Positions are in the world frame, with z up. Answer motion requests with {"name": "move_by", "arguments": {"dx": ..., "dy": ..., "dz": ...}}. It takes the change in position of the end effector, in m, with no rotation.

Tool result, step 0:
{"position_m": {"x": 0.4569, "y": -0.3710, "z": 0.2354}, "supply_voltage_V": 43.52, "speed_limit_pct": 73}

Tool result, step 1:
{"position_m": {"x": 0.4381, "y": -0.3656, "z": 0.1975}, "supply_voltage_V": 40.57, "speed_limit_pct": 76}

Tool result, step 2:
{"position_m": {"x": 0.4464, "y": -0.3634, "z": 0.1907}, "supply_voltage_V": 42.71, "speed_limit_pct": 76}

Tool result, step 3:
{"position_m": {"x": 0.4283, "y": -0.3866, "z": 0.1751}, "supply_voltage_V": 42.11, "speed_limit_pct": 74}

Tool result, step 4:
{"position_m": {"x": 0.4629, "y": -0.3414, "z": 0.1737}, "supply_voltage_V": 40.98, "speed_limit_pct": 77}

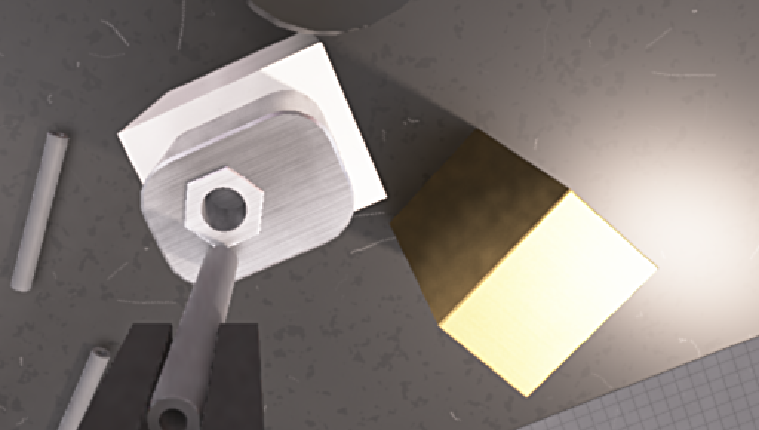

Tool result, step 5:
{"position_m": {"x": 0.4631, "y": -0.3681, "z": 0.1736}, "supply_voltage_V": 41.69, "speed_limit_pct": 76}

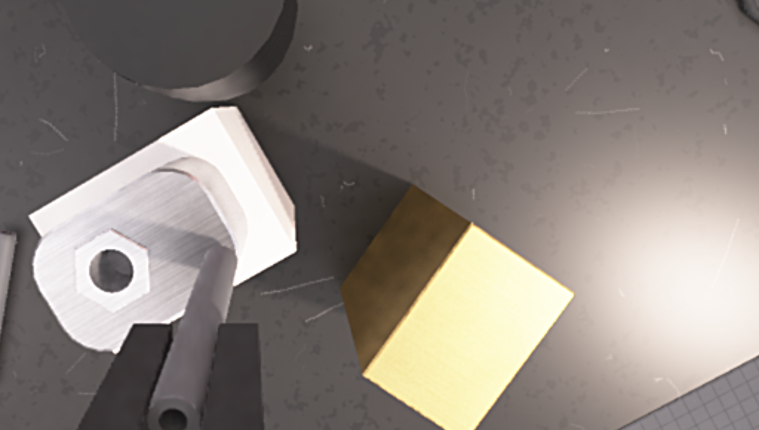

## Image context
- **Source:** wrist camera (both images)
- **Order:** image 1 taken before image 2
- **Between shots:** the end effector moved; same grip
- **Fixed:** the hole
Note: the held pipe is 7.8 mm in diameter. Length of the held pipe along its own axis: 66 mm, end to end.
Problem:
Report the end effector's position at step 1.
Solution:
{"x": 0.4381, "y": -0.3656, "z": 0.1975}
